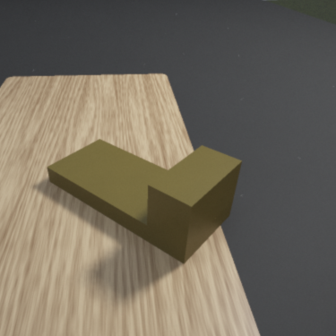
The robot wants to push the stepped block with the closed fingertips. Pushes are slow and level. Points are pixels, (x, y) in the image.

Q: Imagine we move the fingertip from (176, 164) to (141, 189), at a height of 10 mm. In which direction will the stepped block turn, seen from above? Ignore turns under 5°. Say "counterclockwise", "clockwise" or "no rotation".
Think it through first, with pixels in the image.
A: In the image, it goes mostly left.
The center of mass is at (152, 191). Projected to the push's height, it's at (152, 196).
The push's line passes above the center of mass.
Pushing left, above the center of mass, turns it counterclockwise.
Answer: counterclockwise
